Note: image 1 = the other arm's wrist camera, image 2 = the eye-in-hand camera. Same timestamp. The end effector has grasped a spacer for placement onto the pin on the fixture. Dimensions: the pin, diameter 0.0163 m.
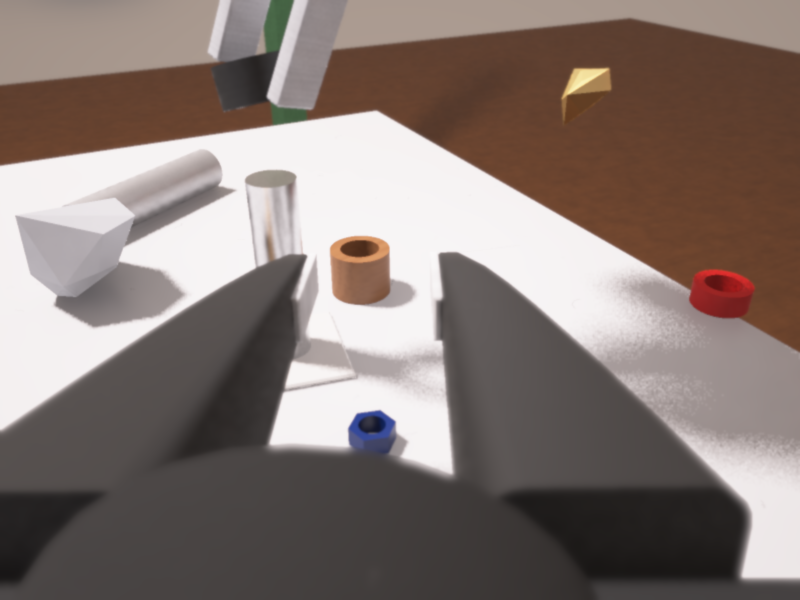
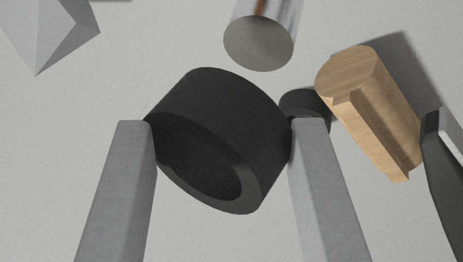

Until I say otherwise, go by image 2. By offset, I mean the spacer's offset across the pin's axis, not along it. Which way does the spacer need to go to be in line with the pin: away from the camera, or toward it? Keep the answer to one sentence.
It needs to go away from the camera.
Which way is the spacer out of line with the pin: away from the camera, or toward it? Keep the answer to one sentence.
It is out of line toward the camera.
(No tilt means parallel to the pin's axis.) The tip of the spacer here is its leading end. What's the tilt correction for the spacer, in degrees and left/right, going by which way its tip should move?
18° left
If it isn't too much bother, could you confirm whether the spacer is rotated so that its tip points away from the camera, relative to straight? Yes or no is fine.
No
